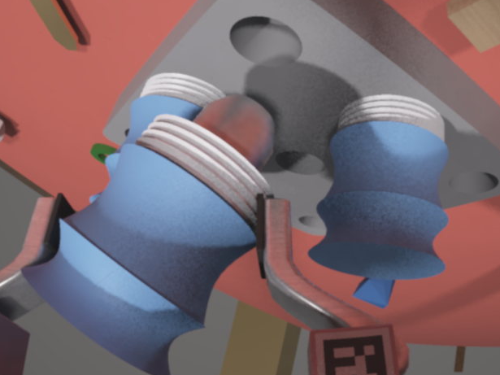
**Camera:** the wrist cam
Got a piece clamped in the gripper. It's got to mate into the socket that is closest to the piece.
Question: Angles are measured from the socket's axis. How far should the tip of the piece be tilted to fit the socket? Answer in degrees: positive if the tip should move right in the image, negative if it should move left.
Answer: -18°
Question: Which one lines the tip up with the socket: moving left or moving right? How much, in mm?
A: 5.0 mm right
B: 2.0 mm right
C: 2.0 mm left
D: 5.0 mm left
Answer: C
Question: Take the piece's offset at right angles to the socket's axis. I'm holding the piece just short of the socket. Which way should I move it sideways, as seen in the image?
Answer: Left.
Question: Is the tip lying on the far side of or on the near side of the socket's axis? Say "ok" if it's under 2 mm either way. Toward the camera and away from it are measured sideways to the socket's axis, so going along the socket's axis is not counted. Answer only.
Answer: far side
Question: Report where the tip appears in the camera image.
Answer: (250, 114)
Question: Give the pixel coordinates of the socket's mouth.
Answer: (265, 43)
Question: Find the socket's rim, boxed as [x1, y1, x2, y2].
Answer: [229, 16, 302, 66]
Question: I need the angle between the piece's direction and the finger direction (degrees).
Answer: 33°
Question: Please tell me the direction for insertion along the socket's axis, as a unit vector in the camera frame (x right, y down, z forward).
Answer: [0.20, -0.81, 0.55]
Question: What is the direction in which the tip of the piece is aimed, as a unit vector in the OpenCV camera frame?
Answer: [0.50, -0.70, 0.52]
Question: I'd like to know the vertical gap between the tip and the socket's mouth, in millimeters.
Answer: 24.8 mm
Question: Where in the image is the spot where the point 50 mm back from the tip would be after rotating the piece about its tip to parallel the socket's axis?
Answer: (203, 278)
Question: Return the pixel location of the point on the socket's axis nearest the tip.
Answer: (245, 105)
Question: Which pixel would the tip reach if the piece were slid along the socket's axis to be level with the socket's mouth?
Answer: (269, 52)
